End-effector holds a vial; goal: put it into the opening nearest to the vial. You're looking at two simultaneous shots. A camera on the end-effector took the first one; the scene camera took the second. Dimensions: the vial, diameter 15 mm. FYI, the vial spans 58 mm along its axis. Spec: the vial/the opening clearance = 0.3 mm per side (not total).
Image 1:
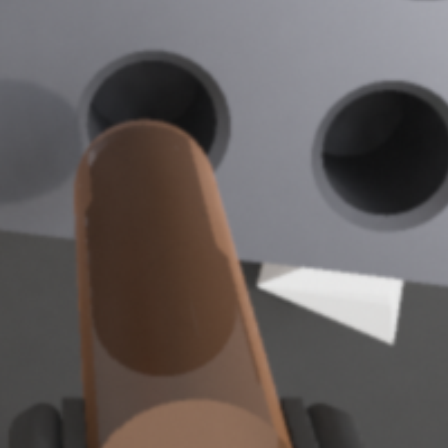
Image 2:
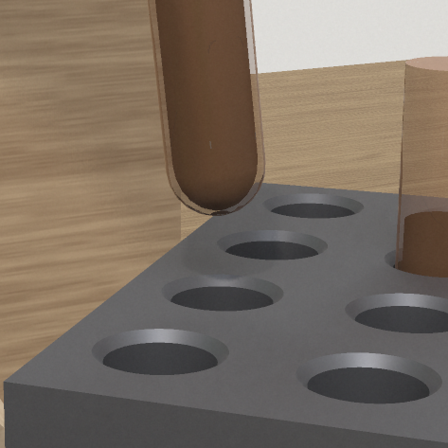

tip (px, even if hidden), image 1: (139, 163)
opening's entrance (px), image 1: (152, 126)
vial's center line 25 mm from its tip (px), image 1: (157, 270)
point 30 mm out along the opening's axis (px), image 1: (169, 209)
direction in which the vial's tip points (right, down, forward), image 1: [0.00, -0.26, 0.97]
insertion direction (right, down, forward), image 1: [0.02, -0.15, 0.99]
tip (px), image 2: (220, 213)
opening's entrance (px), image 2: (222, 292)
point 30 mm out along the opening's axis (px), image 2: (225, 96)
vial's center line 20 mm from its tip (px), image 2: (207, 82)
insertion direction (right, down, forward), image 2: [0.01, 0.96, 0.29]
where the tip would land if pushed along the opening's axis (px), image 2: (218, 287)
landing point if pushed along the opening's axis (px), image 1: (135, 133)

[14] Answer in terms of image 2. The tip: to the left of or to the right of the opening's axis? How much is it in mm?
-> 0.5 mm left

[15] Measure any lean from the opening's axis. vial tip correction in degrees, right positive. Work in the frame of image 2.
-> -6

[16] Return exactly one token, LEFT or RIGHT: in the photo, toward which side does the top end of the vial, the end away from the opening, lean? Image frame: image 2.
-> LEFT

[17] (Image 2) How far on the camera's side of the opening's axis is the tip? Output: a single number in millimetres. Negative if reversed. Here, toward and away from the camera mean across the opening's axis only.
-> -2.2

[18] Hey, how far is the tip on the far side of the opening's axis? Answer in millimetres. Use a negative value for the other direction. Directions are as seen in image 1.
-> 0.5
